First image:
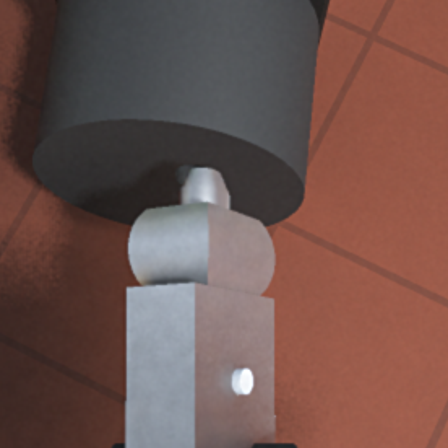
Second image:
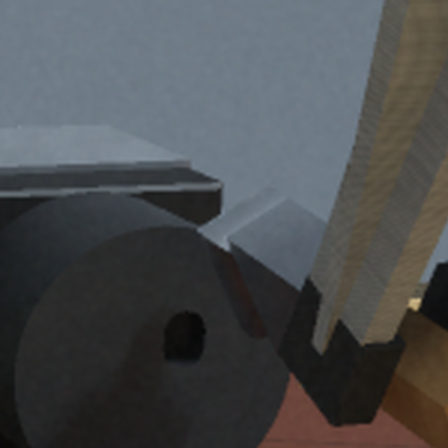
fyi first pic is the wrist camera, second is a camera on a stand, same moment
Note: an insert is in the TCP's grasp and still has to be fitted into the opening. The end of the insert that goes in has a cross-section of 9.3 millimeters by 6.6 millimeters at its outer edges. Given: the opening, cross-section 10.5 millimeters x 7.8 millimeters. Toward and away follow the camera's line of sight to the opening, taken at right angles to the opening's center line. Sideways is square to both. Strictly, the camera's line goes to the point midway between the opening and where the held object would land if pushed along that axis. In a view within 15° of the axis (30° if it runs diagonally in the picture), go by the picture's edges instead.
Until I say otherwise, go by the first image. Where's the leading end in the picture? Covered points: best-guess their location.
(204,172)
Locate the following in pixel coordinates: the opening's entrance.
(196,177)
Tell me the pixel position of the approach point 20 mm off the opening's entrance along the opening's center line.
(184,279)
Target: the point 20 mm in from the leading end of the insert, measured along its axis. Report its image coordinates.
(204,296)
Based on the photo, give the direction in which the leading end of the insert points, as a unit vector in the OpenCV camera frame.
[0.00, -1.00, 0.04]
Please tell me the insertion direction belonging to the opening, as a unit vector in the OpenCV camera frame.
[0.11, -0.97, 0.21]
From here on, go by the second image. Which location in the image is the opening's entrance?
(184,339)
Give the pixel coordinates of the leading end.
(223,235)
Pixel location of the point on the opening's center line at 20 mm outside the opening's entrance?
(231,367)
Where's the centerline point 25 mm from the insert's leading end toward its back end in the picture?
(299,290)
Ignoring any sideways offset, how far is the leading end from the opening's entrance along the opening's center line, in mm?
8.0 mm
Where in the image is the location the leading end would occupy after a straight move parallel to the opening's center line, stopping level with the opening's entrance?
(204,226)
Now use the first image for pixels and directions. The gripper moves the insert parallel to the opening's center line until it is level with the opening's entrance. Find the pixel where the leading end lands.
(209,126)
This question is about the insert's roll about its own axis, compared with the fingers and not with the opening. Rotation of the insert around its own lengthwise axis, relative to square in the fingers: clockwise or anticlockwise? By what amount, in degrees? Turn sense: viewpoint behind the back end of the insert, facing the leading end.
30.8° anticlockwise
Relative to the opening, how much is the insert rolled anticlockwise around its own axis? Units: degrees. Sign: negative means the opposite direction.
30.8
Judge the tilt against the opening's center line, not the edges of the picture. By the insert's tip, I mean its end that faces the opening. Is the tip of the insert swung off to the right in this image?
No.
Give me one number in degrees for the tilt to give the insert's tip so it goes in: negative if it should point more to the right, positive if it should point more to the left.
-6.6°
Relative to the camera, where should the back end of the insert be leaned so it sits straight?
Toward the camera
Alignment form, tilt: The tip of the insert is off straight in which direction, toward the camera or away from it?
The tip is off straight by 9.6° toward the camera.
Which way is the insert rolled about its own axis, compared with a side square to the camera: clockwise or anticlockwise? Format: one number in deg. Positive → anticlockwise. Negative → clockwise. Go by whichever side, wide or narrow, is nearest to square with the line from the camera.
30.8
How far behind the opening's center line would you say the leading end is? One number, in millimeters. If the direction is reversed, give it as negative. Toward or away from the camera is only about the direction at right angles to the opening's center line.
-20.6
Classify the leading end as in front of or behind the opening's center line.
in front
